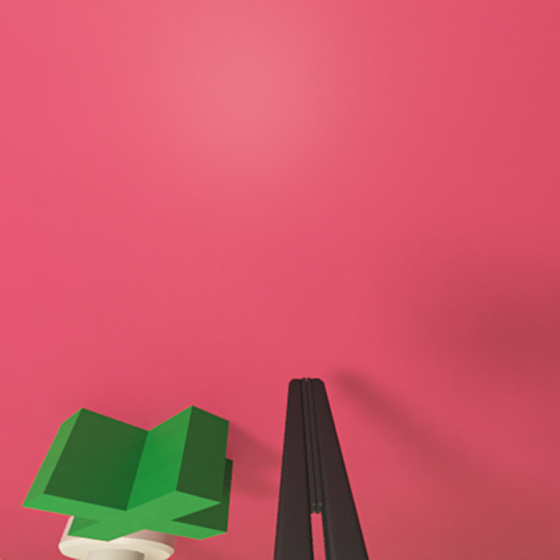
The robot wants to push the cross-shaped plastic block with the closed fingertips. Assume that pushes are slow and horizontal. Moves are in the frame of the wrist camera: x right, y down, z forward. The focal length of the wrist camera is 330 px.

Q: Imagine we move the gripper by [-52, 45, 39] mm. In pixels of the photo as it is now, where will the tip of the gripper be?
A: [180, 458]

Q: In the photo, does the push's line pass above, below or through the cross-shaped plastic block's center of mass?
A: Through it

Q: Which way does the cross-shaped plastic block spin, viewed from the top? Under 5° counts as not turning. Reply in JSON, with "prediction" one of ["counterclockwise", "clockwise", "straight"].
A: {"prediction": "straight"}
